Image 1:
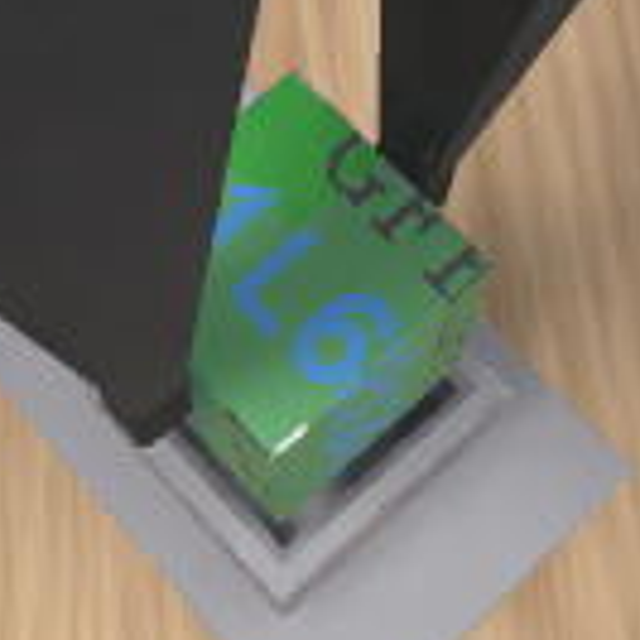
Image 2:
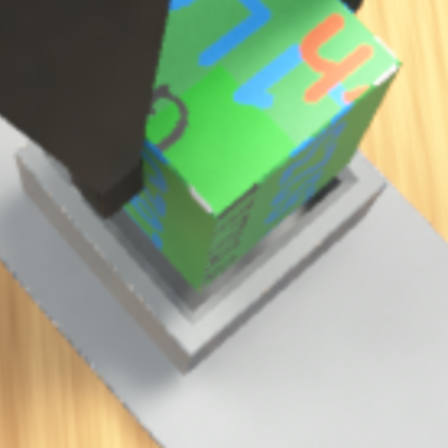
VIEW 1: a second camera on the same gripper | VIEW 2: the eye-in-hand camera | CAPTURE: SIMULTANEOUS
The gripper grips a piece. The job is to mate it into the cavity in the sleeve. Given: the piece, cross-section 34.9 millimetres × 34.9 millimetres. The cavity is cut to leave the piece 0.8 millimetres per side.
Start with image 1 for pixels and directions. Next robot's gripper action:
It's lined up and straight, so guide it straight in.

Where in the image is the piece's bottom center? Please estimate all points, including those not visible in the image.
[290, 358]

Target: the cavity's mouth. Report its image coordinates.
[293, 378]

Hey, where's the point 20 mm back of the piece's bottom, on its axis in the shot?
[287, 313]

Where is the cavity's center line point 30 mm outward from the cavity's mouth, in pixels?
[288, 314]

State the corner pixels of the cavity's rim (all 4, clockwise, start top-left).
[123, 371], [302, 223], [461, 386], [283, 547]

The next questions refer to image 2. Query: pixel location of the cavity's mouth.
[202, 167]

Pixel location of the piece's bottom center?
[207, 152]

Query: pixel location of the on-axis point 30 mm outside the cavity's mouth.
[215, 102]

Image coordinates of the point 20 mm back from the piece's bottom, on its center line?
[215, 106]

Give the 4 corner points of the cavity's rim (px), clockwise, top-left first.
[58, 155], [211, 36], [344, 178], [193, 310]

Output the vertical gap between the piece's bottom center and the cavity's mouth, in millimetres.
9

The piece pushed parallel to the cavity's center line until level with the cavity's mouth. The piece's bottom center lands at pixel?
[203, 170]

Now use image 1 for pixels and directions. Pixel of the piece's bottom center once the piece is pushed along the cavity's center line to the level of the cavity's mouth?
[291, 376]
